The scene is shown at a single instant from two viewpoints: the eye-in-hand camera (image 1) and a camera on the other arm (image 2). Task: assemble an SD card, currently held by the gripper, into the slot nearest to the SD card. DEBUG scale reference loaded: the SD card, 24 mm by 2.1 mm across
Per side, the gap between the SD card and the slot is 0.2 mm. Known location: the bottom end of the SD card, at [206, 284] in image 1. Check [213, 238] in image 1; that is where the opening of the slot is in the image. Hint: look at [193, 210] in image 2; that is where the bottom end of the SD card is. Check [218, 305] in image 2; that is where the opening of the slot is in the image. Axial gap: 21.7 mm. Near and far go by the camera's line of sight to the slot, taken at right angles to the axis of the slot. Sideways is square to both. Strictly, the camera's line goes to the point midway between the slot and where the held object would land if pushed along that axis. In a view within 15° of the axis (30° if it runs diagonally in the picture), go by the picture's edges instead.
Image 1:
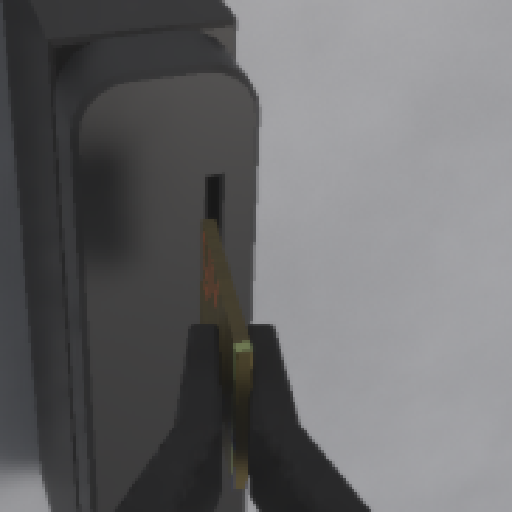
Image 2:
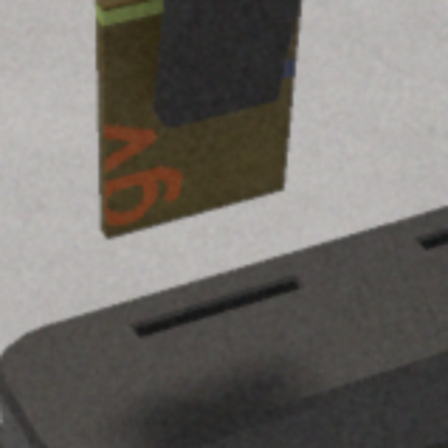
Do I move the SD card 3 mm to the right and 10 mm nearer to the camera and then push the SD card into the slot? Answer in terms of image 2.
No. That move goes the wrong way. Swing the SD card's tail end 3 degrees to the left and 7 degrees further from the camera, pivoting on its leading end. Shift the SD card 3 mm to the right and 10 mm further from the camera. Then push it straight in.
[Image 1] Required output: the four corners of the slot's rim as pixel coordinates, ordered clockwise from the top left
[207, 178], [221, 176], [219, 294], [206, 296]
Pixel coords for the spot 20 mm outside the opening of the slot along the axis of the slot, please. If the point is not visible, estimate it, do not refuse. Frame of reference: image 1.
[249, 304]
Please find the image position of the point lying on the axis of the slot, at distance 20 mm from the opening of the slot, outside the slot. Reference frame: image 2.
[215, 179]
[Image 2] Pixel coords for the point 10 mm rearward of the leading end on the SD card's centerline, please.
[196, 145]
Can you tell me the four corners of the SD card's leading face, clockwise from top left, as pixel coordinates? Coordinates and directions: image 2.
[100, 230], [276, 181], [284, 191], [106, 241]
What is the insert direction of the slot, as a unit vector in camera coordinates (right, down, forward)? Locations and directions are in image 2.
[0.03, 0.75, 0.66]
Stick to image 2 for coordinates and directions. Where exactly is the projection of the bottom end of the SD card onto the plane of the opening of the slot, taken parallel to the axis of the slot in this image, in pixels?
[199, 350]
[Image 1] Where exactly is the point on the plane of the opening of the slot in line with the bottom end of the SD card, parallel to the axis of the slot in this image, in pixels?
[170, 212]
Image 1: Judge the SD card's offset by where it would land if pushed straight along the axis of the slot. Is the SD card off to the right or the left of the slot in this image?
The left
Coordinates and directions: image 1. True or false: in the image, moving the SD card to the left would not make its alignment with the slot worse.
False
